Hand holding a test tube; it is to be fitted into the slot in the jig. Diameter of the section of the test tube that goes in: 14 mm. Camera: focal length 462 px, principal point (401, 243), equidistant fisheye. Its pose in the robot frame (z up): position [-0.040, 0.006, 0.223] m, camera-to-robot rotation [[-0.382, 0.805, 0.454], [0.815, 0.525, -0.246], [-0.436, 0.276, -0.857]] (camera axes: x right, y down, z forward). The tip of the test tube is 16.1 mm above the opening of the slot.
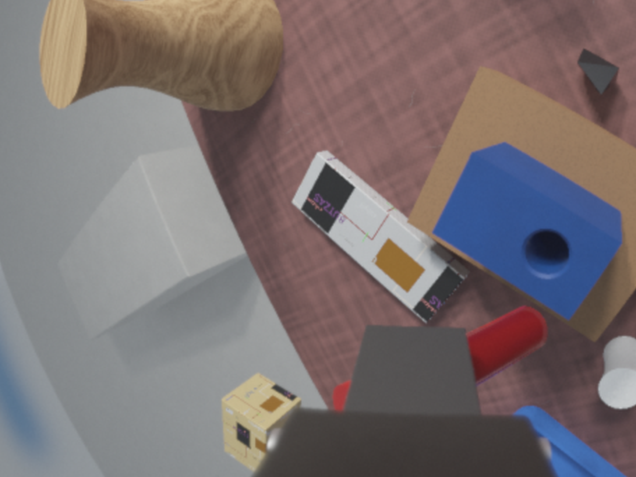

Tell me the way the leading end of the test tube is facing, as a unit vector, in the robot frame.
[-0.20, 0.38, -0.90]
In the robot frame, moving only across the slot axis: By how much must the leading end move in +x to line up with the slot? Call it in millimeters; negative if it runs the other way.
-17.0
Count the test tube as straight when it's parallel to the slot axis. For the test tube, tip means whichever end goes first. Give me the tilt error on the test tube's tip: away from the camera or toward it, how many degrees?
Toward the camera, 9°
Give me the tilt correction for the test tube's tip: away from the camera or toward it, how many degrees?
Away from the camera, 9°
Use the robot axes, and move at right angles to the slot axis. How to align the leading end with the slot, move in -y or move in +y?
-y
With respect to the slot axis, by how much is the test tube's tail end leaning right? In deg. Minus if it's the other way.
-24
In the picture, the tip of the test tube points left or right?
right
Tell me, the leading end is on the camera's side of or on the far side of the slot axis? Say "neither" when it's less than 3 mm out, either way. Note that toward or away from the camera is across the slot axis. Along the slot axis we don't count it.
Far side
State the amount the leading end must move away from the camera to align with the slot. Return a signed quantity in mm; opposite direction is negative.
-17.9
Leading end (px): (530, 326)
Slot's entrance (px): (546, 254)
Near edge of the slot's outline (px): (555, 233)
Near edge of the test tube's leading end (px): (537, 310)
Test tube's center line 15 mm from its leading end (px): (499, 344)
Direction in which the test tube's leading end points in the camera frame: [0.78, -0.21, 0.59]
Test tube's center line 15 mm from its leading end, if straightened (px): (520, 349)
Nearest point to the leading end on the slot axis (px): (538, 270)
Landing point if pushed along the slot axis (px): (539, 306)
